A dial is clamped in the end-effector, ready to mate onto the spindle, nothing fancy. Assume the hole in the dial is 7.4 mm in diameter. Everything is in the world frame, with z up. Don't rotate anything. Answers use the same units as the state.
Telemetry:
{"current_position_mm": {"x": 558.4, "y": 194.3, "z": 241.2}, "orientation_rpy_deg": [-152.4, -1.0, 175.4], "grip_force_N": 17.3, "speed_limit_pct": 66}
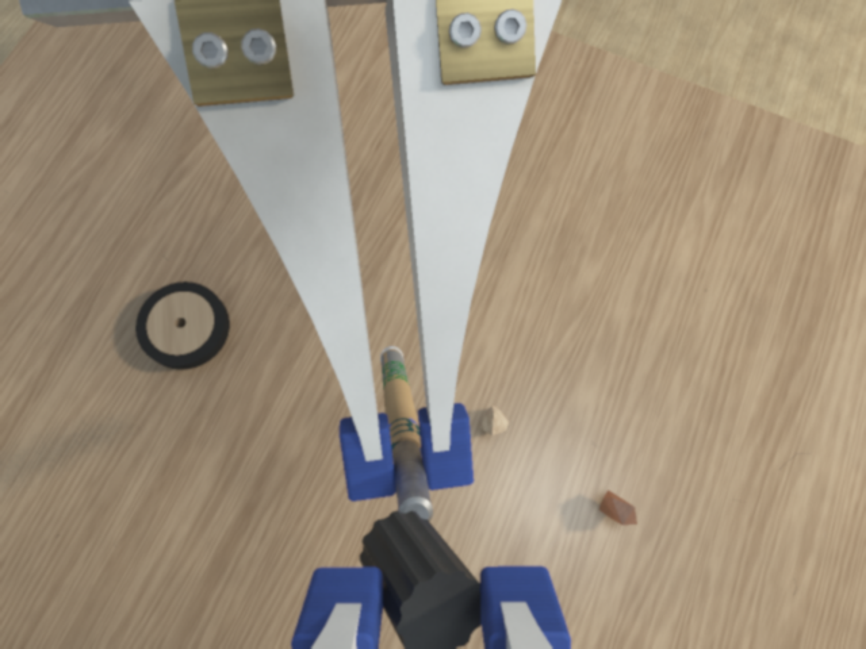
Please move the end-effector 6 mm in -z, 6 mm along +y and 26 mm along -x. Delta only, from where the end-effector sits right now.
{"x": -26.0, "y": 6.0, "z": -6.0}

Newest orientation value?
[-152.4, -1.0, 175.4]
